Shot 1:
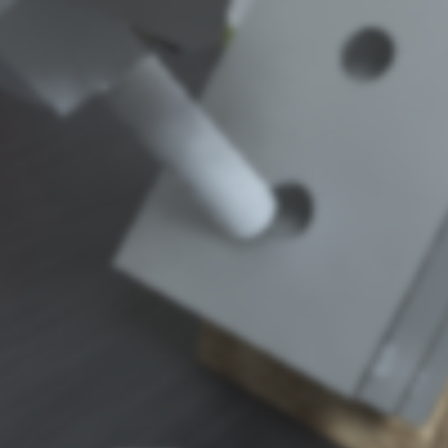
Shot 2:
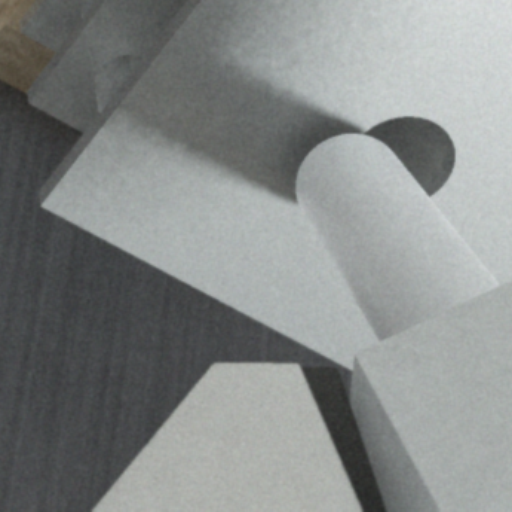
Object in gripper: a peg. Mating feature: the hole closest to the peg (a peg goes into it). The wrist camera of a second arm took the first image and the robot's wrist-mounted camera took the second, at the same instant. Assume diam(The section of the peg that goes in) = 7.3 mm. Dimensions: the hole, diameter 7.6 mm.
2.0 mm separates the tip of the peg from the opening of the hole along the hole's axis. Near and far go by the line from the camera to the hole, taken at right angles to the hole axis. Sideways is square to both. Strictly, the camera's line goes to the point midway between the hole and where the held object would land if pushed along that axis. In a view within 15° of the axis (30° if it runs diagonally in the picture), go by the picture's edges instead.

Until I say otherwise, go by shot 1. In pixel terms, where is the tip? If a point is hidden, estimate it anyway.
x=249, y=213
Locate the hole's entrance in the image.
x=286, y=211
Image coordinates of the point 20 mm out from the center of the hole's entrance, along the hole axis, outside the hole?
x=213, y=160
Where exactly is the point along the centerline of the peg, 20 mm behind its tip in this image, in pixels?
x=172, y=127
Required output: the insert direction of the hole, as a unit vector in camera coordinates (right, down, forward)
[0.56, 0.27, 0.78]
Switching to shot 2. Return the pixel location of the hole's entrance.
x=401, y=162
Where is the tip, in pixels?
x=347, y=181
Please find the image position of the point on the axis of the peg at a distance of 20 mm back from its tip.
x=428, y=299
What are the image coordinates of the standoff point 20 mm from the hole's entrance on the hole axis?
x=485, y=342
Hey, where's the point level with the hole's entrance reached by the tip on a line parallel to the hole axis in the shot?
x=341, y=166
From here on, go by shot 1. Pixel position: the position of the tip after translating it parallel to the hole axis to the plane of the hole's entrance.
x=256, y=218
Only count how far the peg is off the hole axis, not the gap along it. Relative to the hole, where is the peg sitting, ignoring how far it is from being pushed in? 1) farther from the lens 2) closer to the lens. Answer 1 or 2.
1
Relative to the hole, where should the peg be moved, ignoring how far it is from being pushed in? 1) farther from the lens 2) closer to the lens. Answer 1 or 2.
2
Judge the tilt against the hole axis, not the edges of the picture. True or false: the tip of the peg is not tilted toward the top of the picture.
True
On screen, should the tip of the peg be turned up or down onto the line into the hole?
up
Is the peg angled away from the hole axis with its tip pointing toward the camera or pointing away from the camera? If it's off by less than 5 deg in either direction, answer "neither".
toward
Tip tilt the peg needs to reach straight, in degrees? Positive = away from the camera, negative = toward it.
+9°
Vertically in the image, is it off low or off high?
Low
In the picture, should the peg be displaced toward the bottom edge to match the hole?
No
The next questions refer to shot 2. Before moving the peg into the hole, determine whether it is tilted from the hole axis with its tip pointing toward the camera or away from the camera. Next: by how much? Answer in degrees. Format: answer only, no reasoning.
12 deg away
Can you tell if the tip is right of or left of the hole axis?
left
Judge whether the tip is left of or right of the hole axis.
left
